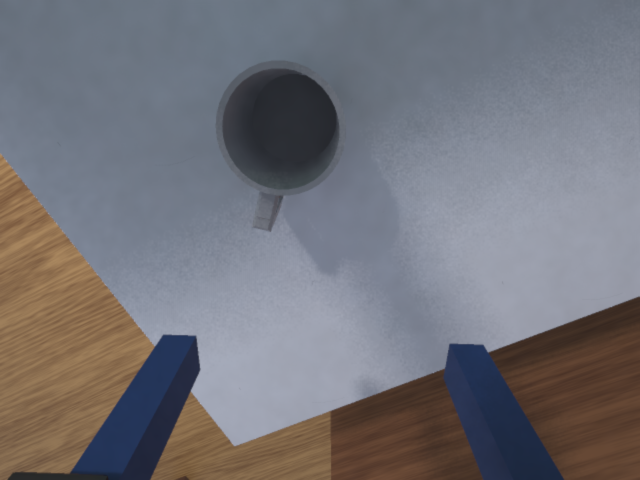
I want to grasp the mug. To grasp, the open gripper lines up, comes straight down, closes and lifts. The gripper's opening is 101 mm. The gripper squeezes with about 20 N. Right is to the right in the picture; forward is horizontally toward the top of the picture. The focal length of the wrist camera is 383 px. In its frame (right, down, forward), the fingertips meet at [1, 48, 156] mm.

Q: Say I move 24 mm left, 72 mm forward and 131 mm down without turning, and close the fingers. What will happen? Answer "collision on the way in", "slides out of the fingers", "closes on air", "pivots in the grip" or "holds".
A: holds

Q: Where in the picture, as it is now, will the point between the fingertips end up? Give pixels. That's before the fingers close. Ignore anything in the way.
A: [289, 136]

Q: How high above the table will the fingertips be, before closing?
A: 38 mm

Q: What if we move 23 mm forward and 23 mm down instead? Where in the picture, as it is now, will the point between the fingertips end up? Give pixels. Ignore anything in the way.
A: [322, 280]

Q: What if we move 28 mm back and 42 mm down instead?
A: [323, 348]

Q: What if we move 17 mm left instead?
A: [281, 355]

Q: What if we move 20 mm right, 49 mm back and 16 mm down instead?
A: [363, 417]
